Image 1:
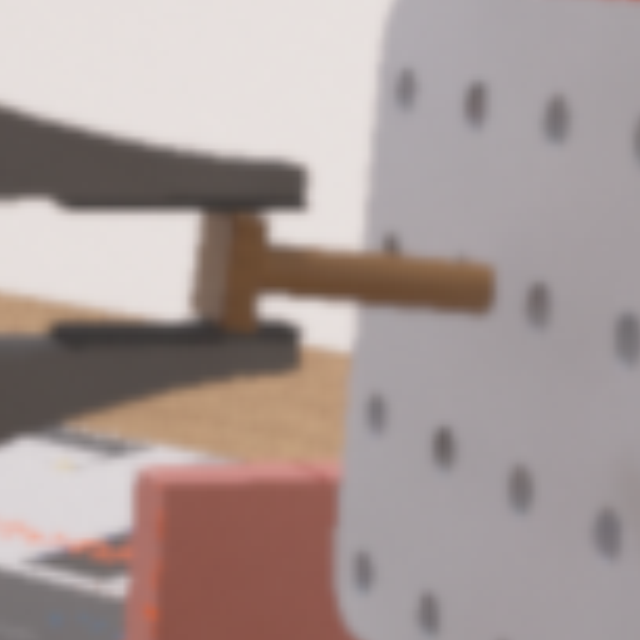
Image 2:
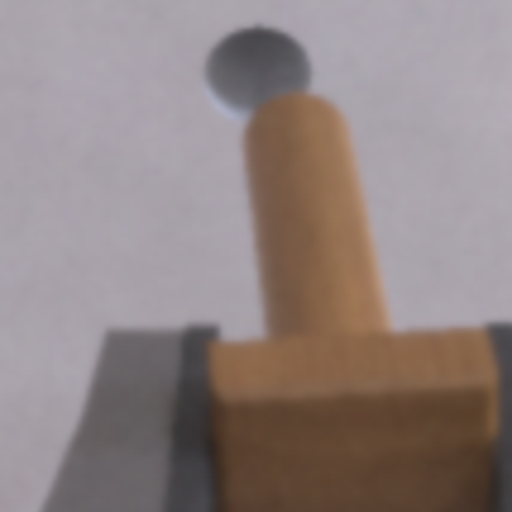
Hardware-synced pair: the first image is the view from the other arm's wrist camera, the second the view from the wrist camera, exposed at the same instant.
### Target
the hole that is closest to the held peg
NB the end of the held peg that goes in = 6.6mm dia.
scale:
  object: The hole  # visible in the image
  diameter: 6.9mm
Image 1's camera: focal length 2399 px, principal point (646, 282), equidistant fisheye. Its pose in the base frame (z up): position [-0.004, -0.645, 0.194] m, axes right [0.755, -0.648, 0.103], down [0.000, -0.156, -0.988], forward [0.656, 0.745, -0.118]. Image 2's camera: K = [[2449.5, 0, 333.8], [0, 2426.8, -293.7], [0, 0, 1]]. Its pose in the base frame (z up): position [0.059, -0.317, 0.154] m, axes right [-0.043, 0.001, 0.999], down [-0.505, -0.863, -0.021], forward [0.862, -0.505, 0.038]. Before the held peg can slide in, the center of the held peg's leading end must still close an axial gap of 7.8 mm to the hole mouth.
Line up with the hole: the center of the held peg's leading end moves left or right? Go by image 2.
Left
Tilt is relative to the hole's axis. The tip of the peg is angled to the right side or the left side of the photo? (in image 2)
It is angled to the left side.
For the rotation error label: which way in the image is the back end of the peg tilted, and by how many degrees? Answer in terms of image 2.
Right, 3°
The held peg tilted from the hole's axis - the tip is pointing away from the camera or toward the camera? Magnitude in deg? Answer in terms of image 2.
1° away
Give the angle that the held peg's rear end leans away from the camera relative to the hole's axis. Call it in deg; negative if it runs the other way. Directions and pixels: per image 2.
-1
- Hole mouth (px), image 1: (537, 308)
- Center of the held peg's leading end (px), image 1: (484, 289)
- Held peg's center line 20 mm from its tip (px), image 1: (333, 275)
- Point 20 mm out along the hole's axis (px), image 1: (390, 304)
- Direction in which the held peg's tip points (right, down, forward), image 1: [0.87, 0.08, 0.49]
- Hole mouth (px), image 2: (257, 75)
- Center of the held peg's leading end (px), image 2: (296, 141)
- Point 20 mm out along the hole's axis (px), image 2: (262, 243)
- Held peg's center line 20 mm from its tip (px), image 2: (327, 322)
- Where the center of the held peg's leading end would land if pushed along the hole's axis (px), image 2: (293, 81)
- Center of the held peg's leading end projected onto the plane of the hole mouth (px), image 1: (541, 291)
